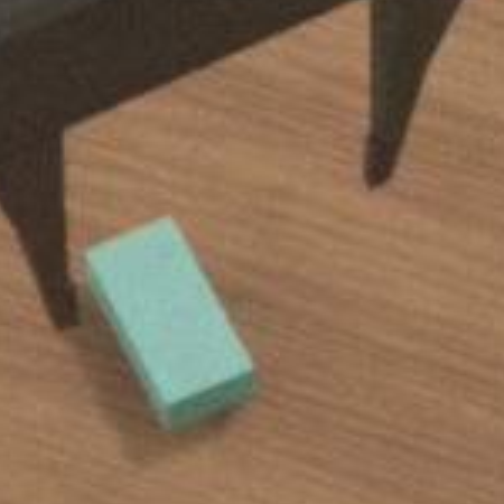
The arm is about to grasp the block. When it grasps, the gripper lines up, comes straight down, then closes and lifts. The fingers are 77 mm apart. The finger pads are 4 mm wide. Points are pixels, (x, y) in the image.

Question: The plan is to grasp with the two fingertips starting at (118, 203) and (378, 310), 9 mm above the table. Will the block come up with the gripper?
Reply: No
